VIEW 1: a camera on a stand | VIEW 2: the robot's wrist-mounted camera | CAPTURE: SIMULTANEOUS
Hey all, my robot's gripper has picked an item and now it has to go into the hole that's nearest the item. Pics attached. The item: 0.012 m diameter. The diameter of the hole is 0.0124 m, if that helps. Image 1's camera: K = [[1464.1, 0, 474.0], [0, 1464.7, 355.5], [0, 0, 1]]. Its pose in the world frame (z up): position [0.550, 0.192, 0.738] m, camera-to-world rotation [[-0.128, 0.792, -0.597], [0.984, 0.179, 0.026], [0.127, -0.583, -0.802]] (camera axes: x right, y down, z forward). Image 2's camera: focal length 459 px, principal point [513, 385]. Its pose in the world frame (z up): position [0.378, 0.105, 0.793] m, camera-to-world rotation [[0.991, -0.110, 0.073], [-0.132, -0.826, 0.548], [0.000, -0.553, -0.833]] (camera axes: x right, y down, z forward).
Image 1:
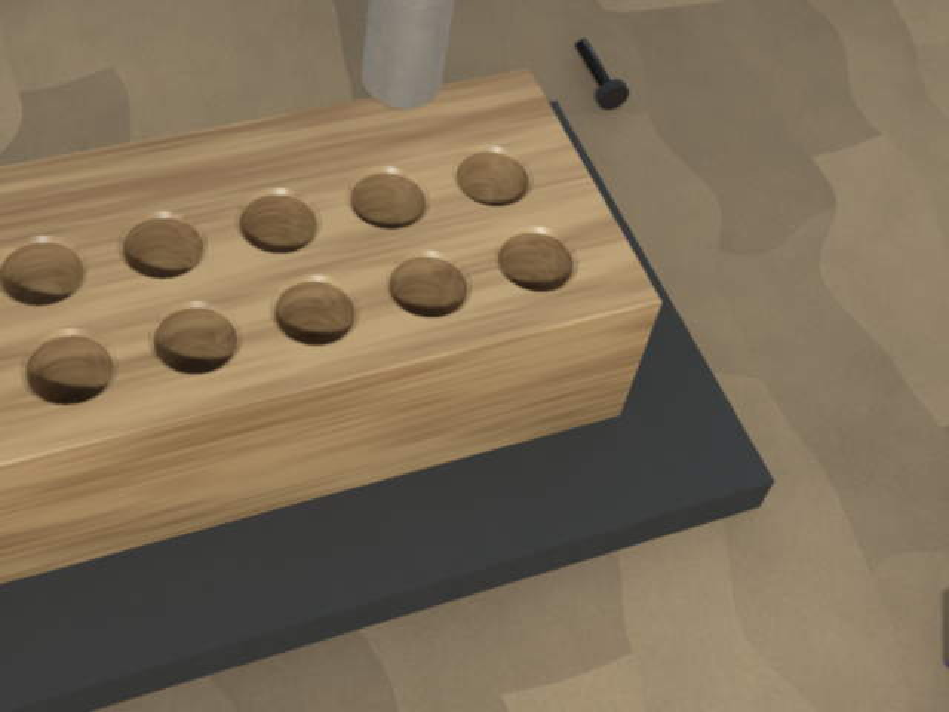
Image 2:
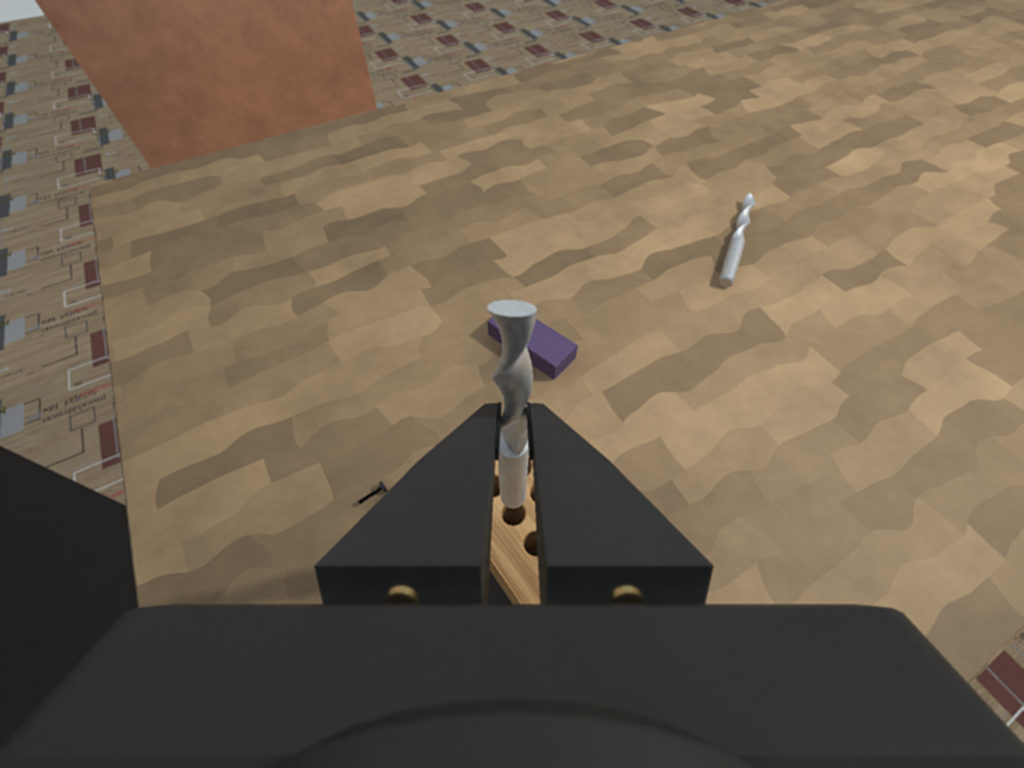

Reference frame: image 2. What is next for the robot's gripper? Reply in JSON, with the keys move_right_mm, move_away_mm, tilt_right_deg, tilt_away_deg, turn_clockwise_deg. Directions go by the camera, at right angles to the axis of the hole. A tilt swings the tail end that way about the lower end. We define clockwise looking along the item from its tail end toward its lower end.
{"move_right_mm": 0.0, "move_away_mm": 0.2, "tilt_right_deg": 0, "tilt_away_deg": 0, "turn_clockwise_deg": 0}
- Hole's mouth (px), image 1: [388, 197]
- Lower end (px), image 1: [400, 85]
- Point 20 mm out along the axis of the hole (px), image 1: [399, 110]
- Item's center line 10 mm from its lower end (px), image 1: [407, 35]
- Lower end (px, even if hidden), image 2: [513, 496]
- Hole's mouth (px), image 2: [513, 513]
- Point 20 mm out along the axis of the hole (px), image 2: [513, 500]
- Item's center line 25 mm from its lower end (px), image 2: [513, 476]
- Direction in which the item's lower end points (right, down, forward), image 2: [0.00, 0.55, 0.83]
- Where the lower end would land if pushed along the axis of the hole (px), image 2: [513, 513]
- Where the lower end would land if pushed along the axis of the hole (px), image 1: [387, 197]
